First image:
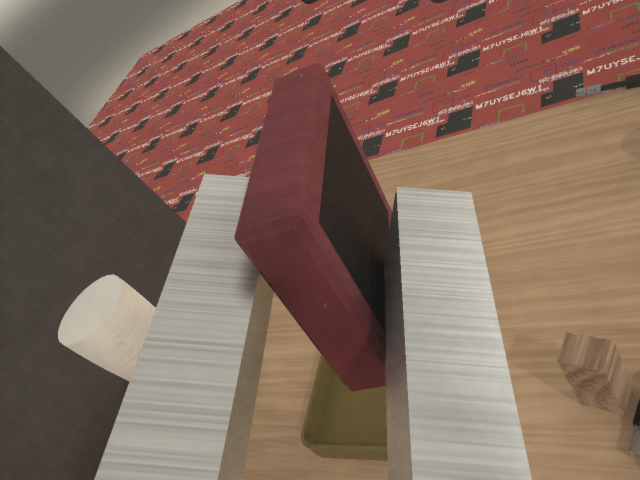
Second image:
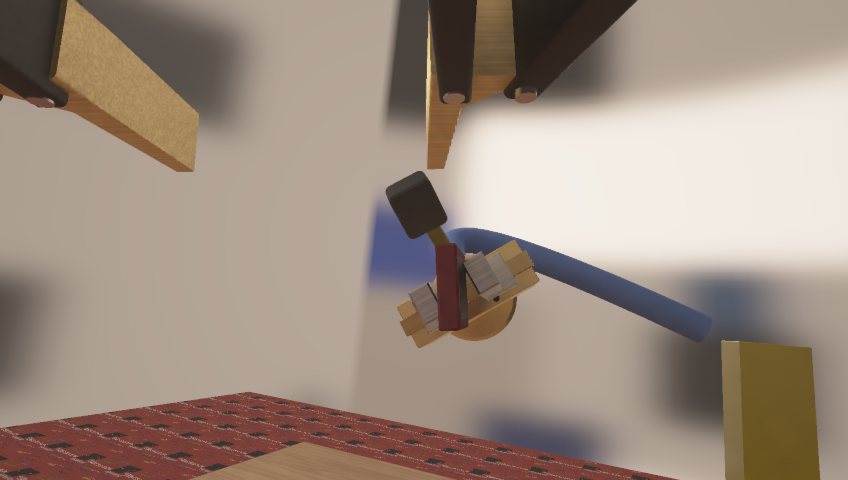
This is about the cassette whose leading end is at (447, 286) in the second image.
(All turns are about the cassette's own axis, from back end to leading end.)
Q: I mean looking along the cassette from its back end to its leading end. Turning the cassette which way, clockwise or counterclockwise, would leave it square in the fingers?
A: Clockwise

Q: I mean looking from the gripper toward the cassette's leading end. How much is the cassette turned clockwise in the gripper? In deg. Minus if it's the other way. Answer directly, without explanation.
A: -26

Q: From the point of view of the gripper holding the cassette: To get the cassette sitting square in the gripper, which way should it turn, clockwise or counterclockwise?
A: Clockwise

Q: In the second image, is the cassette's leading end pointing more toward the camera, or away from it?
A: Toward

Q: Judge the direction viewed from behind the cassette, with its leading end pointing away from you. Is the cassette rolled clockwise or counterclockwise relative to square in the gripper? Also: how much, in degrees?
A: Counterclockwise, 26°
